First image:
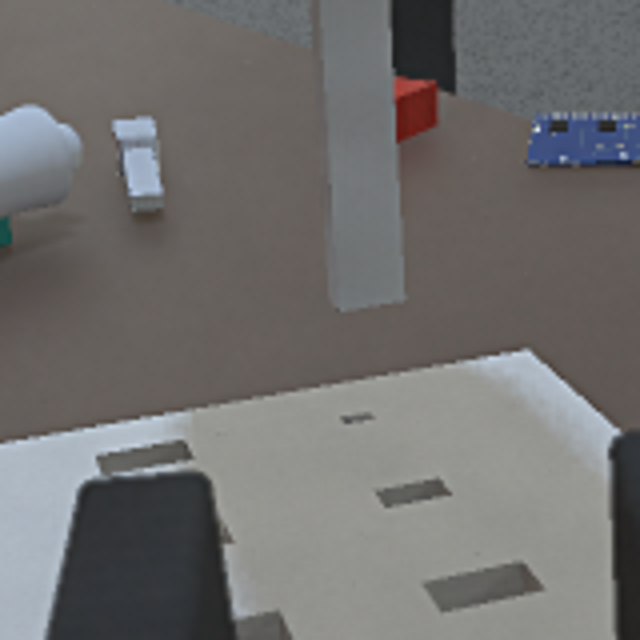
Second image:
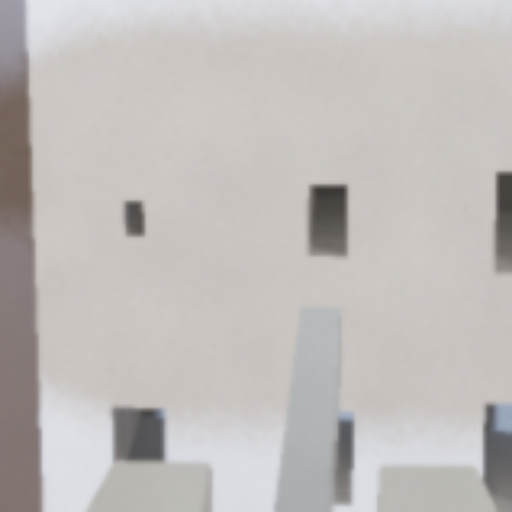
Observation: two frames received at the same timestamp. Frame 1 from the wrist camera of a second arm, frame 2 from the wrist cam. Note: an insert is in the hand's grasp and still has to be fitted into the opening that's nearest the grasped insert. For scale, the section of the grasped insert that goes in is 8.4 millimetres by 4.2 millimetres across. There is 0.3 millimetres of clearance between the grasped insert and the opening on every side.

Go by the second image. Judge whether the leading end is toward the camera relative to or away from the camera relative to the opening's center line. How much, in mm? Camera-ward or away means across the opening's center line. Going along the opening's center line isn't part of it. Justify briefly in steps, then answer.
The second image: leading end at (320, 345), opening at (327, 220)
The first image: leading end at (367, 300), opening at (412, 492)
Let g be the gap along the axis, d the offset away from the second image's camera, and s the offset to the right in the second image
s ≈ 0.2 mm
In the second image it looks 12.7 mm out along the axis: 0.31 g + 0.95 d = 12.7
In the first image it looks 22.8 mm out along the axis: 0.88 g - 0.12 d - 0.46 s = 22.8
Solving: g = 26.7 mm, d = 4.7 mm
Answer: away, 4.7 mm
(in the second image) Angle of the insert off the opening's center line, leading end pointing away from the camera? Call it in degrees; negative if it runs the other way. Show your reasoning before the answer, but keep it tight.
If it were straight, the insert would be seen about 22° from end-on
It's seen about 23° from end-on
Its back end leans 23 - 22 = 1° away from the camera, so its leading end points toward the camera
Answer: -1
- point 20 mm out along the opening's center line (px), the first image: (406, 345)
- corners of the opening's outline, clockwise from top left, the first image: (373, 491), (439, 478), (452, 494), (385, 508)
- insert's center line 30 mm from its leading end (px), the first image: (352, 58)
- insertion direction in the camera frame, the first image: [0.06, 0.97, 0.25]
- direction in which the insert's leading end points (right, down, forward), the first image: [0.06, 0.97, 0.24]
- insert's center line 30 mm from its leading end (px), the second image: (307, 484)
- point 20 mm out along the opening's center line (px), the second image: (323, 279)
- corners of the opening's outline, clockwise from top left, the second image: (308, 184), (347, 184), (347, 257), (308, 256)
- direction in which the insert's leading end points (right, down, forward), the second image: [0.04, -0.21, 0.98]
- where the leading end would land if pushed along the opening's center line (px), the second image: (326, 258)
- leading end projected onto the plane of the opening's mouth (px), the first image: (377, 499)
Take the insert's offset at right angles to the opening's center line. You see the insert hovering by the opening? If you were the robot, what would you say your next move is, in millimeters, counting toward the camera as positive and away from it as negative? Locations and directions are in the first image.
-1.3 mm
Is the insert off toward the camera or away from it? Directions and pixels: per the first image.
toward
